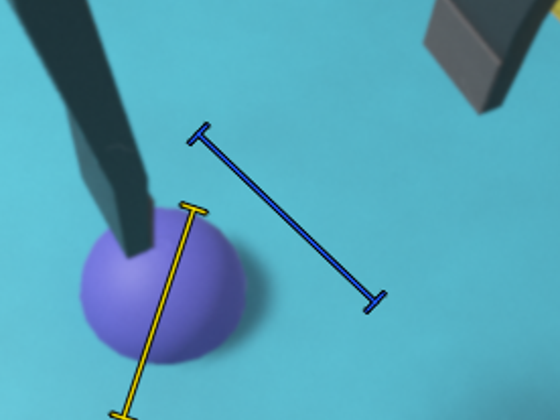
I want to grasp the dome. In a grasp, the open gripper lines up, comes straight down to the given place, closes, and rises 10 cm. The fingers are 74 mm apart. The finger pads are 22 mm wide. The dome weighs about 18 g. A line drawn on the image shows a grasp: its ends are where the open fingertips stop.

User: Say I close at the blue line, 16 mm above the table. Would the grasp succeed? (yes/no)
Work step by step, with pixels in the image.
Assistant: Open fingertips: (198, 134) and (375, 302)
Way in: clear.
Between the pads: nothing. They close 7 mm to the side of it.
Answer: no
